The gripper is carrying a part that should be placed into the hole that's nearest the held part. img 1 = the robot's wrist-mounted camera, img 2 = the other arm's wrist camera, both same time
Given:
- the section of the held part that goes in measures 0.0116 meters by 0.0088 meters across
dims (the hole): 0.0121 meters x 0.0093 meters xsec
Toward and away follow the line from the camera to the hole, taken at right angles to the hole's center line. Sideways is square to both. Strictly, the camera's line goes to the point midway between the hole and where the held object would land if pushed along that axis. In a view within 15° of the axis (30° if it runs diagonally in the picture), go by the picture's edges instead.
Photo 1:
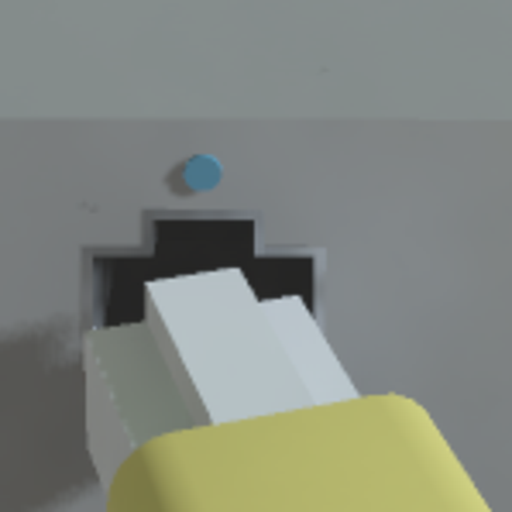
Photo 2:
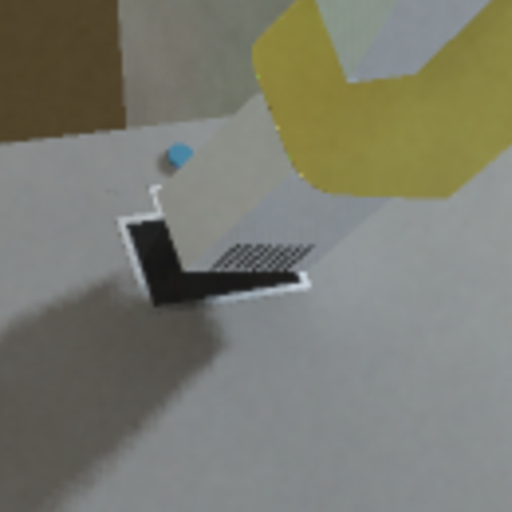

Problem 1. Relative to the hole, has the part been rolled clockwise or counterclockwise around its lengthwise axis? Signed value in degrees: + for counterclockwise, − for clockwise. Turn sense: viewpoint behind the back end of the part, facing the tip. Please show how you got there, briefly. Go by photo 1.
Across its tip, its midline runs from [84, 386] to [297, 349]
Matched to the hole, that would run from [84, 386] to [297, 350]
So it's rolled about 1° counterclockwise
Final answer: 1
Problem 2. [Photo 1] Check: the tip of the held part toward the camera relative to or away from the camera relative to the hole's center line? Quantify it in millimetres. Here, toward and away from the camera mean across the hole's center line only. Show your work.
Photo 1: tip at [192, 367], hole at [204, 315]
Photo 2: tip at [229, 234], hole at [214, 253]
Let g be the gap along the axis, d the offset away from photo 1's camera, and s the offset to the right in photo 1
s ≈ -0.3 mm
In photo 1 it looks 2.7 mm out along the axis: 0.5 g + 0.87 d = 2.7
In photo 2 it looks 1.8 mm out along the axis: 0.57 g - 0.64 d + 0.52 s = 1.8
Solving: g = 4.2 mm, d = 0.7 mm
Final answer: Away, 0.7 mm
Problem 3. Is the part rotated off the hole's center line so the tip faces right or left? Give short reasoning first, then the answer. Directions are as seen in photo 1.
Tip at [192, 367]
10 mm back along its center line: [243, 471]
If it were straight, that would be at [179, 478]
The difference has a component of 62.9 px right
At about 20.47 px/mm, that's 62.9 / 20.47 = 3.1 mm
Its back end leans asin(3.1 / 10) = 18° that way, so its tip points left
Final answer: Left
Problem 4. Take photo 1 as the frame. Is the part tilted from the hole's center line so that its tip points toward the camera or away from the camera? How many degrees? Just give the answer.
Away, 2°
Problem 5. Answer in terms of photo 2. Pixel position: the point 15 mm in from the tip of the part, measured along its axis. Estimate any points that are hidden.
[352, 122]
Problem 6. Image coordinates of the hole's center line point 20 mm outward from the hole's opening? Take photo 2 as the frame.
[301, 109]
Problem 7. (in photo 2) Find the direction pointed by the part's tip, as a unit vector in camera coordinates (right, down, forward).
[-0.62, 0.55, 0.57]
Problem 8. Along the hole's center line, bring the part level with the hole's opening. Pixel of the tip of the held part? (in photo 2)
[212, 262]
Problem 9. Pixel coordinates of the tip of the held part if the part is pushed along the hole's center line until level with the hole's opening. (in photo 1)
[197, 326]
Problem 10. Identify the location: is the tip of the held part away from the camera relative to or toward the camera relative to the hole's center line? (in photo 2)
Toward
